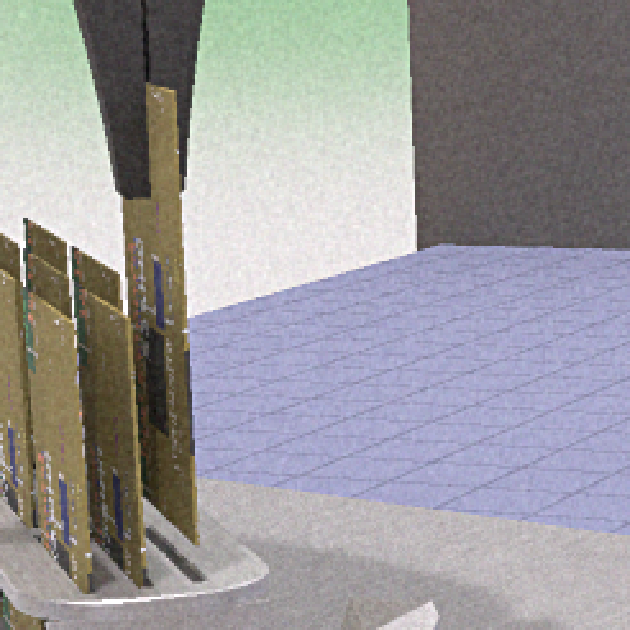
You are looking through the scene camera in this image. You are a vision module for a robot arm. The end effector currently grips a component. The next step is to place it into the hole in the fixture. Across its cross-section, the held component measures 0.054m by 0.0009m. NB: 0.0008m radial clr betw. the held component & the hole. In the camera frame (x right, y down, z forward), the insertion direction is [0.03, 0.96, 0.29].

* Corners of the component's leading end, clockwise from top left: (140, 494), (144, 494), (198, 545), (193, 545)
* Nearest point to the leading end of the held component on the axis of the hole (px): (168, 519)
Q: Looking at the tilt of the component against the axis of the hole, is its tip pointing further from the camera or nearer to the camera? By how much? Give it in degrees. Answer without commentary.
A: 0°
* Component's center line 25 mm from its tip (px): (161, 395)
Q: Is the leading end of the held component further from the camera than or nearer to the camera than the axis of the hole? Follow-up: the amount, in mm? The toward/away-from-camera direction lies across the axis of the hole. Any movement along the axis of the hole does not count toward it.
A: Hard to tell from this view: probably between 5 mm nearer and 5 mm further. A closer look or another angle would help.
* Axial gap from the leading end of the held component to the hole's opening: 7 mm
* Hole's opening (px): (170, 552)
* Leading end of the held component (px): (168, 519)
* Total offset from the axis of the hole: 1 mm
